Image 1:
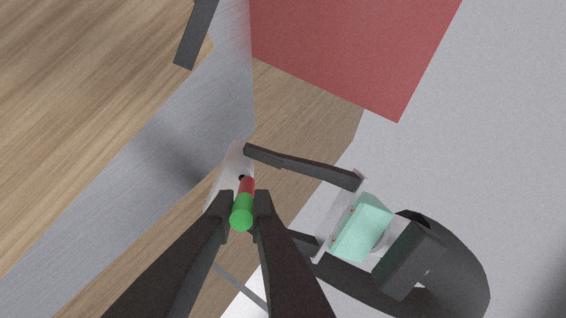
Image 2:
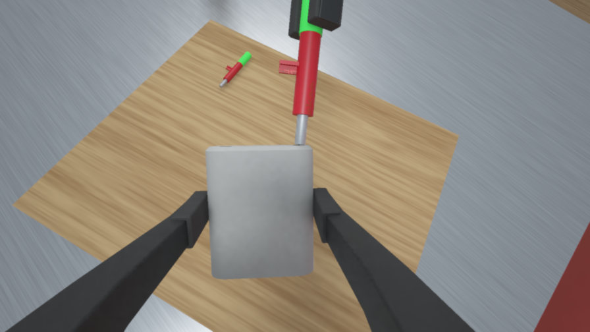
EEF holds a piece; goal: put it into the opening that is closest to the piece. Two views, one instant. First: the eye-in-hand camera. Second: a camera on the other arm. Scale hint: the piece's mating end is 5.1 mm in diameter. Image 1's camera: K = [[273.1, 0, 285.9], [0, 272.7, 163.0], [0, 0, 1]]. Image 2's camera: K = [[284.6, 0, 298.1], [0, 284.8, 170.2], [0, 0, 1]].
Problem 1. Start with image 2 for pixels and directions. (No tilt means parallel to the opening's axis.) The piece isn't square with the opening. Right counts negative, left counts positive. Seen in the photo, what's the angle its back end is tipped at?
-6°
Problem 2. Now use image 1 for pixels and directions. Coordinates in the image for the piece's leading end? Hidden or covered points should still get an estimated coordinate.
(248, 177)
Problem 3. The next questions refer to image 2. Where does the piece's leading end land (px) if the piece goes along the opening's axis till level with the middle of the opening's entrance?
(299, 145)
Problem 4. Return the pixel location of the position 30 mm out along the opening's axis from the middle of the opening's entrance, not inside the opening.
(293, 80)
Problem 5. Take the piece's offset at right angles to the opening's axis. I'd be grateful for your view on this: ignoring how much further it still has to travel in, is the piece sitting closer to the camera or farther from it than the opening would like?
closer
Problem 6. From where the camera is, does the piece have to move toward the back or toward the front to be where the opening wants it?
back
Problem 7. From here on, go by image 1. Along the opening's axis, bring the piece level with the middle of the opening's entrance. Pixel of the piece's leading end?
(248, 177)
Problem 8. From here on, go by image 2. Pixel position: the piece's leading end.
(299, 144)
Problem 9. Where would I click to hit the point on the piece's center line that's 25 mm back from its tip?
(305, 90)
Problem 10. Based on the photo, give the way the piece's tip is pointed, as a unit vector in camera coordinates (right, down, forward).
[-0.10, 0.99, 0.05]
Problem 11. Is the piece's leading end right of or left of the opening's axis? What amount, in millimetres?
2.5 mm right
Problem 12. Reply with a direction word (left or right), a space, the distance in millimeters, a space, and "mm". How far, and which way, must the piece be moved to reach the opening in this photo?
left 2.5 mm
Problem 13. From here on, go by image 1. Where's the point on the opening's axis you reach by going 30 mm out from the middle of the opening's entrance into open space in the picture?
(239, 197)
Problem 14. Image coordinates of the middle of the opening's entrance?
(242, 178)
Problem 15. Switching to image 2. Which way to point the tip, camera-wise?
Away from the camera.
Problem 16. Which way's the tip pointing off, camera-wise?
Toward the camera.
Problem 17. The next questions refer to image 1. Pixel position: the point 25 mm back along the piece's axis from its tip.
(246, 188)
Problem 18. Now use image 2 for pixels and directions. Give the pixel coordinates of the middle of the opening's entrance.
(294, 145)
